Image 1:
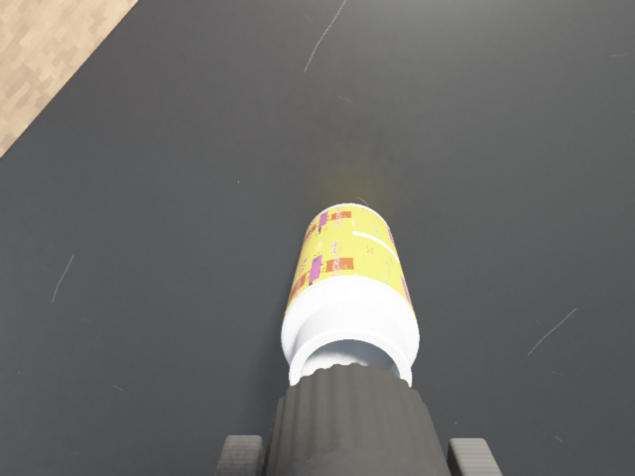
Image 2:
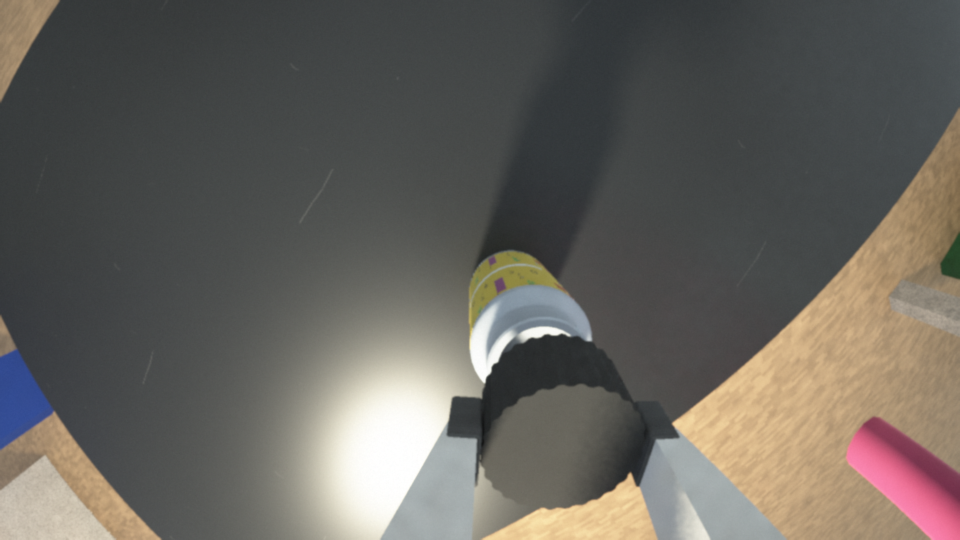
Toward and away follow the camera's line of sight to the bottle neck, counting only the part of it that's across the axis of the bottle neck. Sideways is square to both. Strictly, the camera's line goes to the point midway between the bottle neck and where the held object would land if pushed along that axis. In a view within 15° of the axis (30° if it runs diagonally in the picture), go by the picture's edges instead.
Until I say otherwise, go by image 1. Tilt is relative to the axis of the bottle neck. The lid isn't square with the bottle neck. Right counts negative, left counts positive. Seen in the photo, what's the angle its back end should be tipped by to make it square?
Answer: 3°
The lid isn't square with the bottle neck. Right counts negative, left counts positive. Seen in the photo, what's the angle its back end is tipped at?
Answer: -3°
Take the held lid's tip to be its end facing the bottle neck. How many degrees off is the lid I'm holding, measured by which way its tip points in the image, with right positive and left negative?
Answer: -3°
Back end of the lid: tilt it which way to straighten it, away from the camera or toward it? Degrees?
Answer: Away from the camera, 5°
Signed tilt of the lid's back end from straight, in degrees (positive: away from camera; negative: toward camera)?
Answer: -5°
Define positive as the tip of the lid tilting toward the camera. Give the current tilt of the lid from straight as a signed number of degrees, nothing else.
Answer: -5
